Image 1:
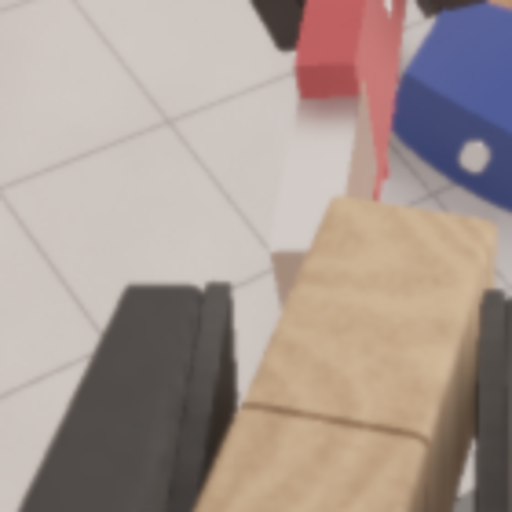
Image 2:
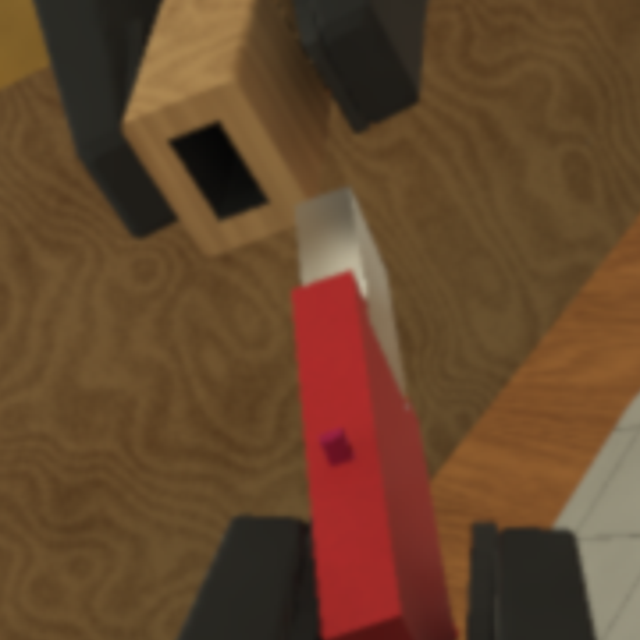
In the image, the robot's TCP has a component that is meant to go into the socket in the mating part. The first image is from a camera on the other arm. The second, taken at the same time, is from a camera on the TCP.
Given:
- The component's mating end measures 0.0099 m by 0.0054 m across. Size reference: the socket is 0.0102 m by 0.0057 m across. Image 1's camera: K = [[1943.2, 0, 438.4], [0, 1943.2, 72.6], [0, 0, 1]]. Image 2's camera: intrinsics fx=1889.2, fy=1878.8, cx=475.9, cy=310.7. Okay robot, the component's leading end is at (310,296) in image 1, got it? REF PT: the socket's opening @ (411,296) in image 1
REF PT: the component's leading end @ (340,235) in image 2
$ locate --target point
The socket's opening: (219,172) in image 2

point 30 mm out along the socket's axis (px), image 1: (494,63)
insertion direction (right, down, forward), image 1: [-0.22, 0.57, -0.79]
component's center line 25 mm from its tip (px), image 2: (361,393)
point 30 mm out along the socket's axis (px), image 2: (170,371)
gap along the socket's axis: 0.0060 m
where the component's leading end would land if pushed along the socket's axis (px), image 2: (345,199)
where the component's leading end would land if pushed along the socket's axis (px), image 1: (288,349)
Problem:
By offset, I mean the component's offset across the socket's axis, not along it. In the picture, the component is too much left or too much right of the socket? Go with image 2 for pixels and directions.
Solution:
Too much right
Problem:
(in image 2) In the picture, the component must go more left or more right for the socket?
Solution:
More left
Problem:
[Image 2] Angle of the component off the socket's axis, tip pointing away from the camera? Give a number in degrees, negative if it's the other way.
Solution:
5.2
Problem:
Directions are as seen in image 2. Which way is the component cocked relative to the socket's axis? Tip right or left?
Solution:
left
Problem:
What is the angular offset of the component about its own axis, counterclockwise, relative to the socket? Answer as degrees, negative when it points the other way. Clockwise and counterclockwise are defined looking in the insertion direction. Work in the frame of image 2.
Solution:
-6.6
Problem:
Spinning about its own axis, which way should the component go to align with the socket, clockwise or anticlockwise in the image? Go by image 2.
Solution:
It should go anticlockwise.
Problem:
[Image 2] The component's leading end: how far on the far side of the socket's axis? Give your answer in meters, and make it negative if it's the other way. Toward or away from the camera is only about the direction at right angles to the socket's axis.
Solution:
0.0003
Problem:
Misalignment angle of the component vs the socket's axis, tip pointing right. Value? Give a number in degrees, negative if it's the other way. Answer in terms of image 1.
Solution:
8.9
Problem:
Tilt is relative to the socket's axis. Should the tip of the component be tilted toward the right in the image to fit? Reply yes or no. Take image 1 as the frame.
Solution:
no
